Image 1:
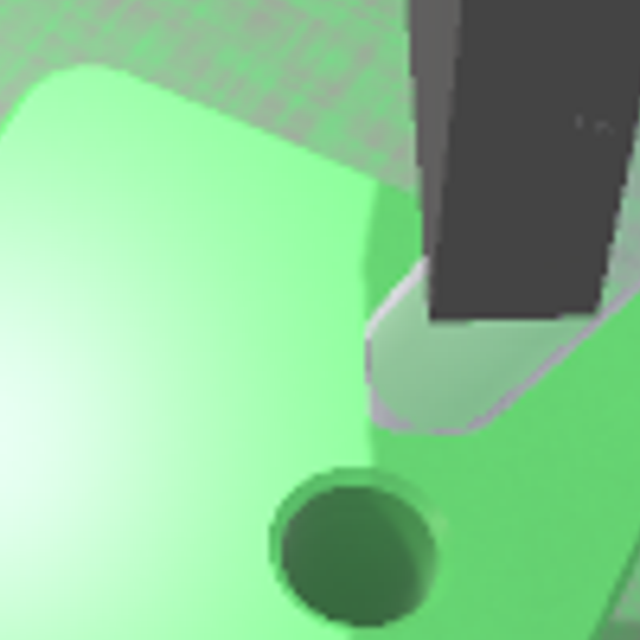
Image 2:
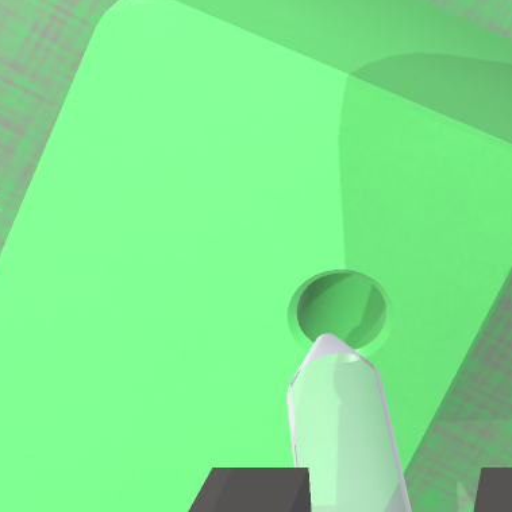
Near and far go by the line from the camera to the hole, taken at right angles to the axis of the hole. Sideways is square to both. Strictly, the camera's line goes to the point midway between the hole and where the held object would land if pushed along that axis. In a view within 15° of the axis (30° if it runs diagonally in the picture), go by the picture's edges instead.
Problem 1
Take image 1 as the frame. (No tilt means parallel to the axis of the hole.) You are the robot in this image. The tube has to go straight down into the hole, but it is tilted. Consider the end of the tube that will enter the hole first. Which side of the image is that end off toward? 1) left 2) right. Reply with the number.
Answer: 1

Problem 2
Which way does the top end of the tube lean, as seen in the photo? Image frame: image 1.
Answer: Right

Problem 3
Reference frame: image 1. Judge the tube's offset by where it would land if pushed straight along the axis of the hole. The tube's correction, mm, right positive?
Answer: 1.2 mm

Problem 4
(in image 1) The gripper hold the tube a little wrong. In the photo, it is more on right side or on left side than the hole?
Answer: Left side

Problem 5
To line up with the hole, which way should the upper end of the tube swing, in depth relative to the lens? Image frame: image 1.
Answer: Away from the lens

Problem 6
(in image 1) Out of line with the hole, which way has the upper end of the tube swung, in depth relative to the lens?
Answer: Toward the lens

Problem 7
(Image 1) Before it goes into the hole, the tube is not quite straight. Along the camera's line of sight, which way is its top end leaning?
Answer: Toward the camera

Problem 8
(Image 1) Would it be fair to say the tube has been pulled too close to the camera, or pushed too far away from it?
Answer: pushed

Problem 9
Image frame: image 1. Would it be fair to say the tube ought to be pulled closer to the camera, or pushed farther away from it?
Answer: pulled
